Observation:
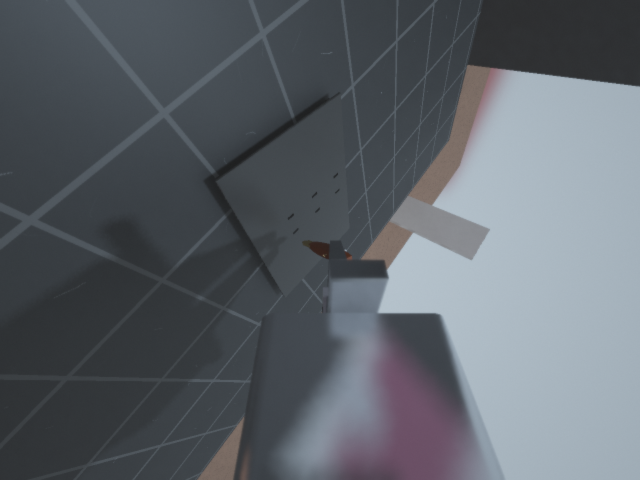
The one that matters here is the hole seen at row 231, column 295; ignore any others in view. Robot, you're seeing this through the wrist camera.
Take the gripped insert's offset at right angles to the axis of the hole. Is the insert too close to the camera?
Yes.
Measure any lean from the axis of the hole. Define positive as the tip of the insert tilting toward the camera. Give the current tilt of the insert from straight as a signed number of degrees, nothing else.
-19
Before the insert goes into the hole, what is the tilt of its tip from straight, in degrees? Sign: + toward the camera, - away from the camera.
-19°
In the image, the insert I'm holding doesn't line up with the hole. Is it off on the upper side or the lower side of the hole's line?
lower
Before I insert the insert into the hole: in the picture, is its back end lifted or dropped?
Lifted
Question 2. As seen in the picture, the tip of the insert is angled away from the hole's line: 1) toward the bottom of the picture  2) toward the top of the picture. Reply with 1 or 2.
1
